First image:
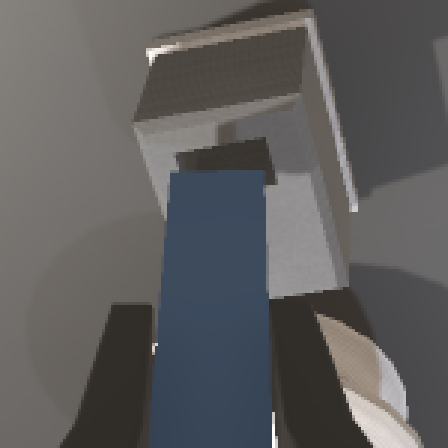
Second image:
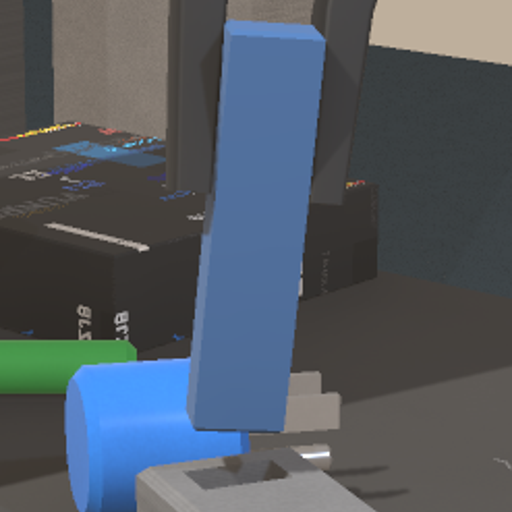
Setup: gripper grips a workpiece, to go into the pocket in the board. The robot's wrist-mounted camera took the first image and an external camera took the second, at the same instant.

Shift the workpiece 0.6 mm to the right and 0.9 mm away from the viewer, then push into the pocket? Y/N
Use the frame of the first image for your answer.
No. Tilt the workpiece's back end 5° to the left, pivoting on its leading end. Twist it 14° anticlockwise, as seen from its back end. Then make that move, and push it straight in.
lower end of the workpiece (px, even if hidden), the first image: [217, 190]
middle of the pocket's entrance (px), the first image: [226, 169]
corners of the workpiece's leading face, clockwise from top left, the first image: [175, 172], [259, 171], [259, 207], [177, 207]
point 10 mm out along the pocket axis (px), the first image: [219, 203]
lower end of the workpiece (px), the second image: [234, 424]
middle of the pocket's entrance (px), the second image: [237, 474]
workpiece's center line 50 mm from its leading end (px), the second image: [266, 107]
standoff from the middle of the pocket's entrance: 7.8 mm
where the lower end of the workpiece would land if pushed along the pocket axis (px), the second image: [233, 472]
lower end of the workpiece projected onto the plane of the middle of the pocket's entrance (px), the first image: [223, 163]
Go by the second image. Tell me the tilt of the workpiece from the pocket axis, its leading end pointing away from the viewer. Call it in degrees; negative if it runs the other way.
1
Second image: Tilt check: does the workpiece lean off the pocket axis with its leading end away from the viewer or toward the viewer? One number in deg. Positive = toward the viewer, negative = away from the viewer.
-1
